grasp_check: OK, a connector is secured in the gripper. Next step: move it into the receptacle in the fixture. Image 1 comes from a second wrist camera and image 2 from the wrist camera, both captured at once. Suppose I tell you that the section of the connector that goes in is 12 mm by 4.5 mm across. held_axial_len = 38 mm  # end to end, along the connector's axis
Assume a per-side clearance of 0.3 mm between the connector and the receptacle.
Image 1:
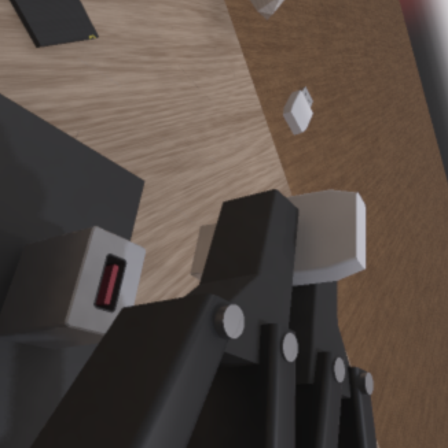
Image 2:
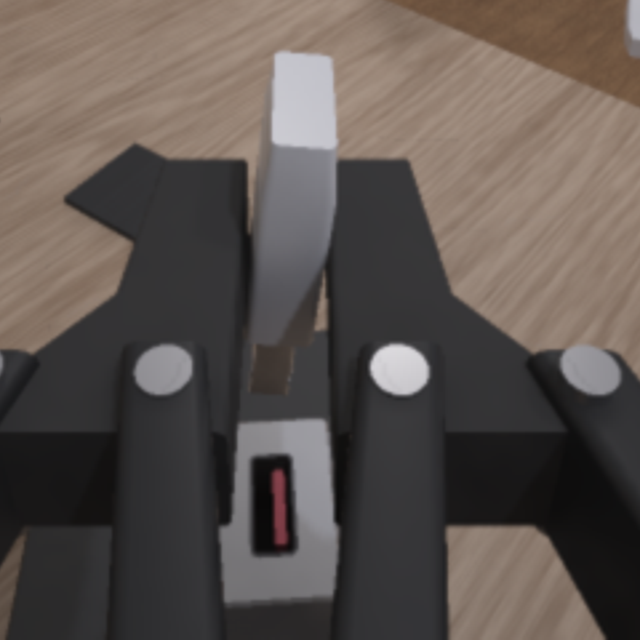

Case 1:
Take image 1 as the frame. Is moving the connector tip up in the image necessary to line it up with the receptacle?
no
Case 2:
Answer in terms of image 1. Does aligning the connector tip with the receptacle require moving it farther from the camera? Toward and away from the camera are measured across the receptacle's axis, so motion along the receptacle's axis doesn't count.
no
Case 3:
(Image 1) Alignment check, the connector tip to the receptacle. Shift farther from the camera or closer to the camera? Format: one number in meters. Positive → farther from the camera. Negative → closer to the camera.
-0.0014
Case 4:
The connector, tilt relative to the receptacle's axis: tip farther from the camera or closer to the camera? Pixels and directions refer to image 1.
closer
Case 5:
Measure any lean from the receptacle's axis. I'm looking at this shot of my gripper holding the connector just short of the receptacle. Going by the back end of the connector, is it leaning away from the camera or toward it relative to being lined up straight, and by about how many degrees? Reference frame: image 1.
Away from the camera, 5°
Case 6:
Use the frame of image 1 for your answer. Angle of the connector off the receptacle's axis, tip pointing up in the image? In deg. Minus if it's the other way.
+3
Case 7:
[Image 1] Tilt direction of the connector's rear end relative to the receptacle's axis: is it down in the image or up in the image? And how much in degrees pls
down, 3°
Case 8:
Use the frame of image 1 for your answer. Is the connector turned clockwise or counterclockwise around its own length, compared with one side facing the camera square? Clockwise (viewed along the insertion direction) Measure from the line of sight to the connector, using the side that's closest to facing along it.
clockwise
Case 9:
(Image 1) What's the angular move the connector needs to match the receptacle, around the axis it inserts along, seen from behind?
3 degrees counterclockwise
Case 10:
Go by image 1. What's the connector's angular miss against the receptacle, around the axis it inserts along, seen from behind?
3 degrees clockwise
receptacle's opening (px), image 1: (110, 282)
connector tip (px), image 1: (200, 253)
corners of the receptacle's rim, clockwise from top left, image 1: (108, 254), (125, 261), (113, 311), (94, 306)
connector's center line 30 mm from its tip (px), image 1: (325, 235)
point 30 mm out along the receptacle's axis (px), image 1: (212, 262)
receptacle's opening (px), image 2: (272, 502)
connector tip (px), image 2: (269, 351)
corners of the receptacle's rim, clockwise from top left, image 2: (252, 458), (289, 456), (295, 551), (253, 554)
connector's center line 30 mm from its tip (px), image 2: (295, 157)
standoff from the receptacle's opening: 0.0261 m
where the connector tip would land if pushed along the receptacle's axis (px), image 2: (272, 481)
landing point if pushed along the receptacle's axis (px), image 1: (114, 271)
